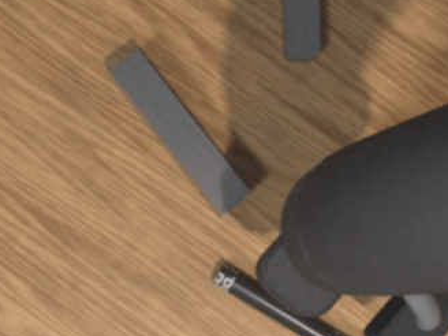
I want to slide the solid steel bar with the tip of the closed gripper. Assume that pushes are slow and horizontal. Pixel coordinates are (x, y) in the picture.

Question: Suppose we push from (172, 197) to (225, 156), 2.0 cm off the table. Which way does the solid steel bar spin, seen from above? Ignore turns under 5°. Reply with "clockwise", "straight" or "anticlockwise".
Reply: anticlockwise
